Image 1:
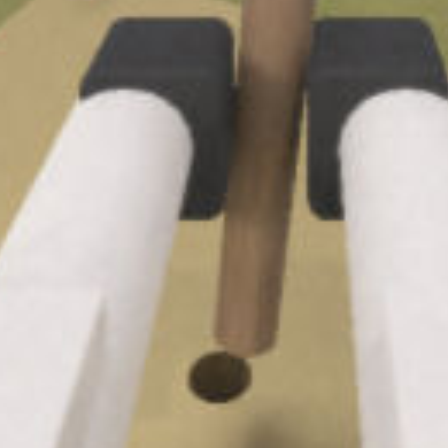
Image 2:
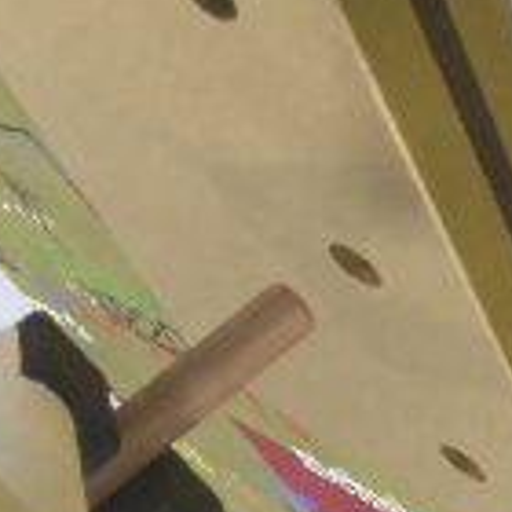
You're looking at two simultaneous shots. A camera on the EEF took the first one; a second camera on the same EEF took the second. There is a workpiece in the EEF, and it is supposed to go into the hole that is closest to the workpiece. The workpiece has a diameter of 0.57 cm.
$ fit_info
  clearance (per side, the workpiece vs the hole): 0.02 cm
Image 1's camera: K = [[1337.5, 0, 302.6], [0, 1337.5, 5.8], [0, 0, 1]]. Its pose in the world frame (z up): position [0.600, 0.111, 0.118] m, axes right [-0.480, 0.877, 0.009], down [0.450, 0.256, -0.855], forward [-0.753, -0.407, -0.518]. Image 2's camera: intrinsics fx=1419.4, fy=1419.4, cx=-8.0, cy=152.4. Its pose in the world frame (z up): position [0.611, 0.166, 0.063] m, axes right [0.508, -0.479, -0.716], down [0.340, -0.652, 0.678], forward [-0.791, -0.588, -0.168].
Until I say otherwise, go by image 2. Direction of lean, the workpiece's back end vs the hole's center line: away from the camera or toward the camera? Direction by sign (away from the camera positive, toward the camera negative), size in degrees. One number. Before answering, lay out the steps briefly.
If it were straight, the workpiece would be seen about 73° from end-on
It's seen about 79° from end-on
Its back end leans 79 - 73 = 6° away from the camera, so its tip points toward the camera
So: 6
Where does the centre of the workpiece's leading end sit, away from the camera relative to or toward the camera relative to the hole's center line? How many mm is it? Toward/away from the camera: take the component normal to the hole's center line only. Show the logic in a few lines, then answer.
Image 2: tip at [298, 302], hole at [355, 265]
Image 1: tip at [244, 341], hole at [219, 376]
Let g be the gap along the axis, d the offset away from image 2's camera, and s the offset to the right in image 2
s ≈ -1.8 mm
In image 2 it looks 6.0 mm out along the axis: 0.94 g + 0.34 d = 6.0
In image 1 it looks 2.7 mm out along the axis: 0.63 g + 0.75 d - 0.2 s = 2.7
Solving: g = 7.5 mm, d = -3.2 mm
So: toward, 3.2 mm
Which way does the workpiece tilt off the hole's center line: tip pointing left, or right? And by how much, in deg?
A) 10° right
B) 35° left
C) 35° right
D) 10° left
A
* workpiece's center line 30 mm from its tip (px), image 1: [274, 46]
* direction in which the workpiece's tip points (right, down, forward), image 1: [-0.10, 0.89, 0.44]
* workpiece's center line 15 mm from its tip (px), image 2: [173, 402]
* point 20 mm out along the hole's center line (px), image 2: [224, 420]
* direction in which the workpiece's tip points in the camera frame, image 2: [0.79, -0.61, 0.09]
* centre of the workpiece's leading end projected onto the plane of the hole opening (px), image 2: [347, 244]
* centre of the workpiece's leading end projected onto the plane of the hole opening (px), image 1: [249, 395]
